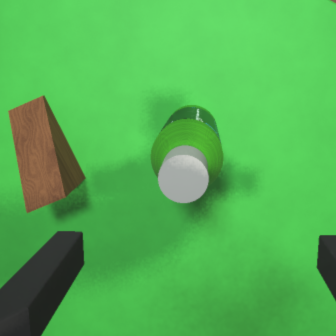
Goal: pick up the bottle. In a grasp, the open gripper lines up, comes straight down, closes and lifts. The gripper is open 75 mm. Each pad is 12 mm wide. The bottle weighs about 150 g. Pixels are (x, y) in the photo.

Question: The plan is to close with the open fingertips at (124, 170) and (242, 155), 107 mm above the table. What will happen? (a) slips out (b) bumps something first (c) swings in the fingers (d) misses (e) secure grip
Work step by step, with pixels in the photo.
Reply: Way in: clear.
The fingers overlap it by 22 mm from their tips.
Width at the pads: 28 mm
Once gripped, the pads press on it about 15° from head-on.
Weight: about 150 g
Center of mass: (189, 144), 2 mm horizontally from the middle of where it's gripped
The pads can hold that.
Answer: e
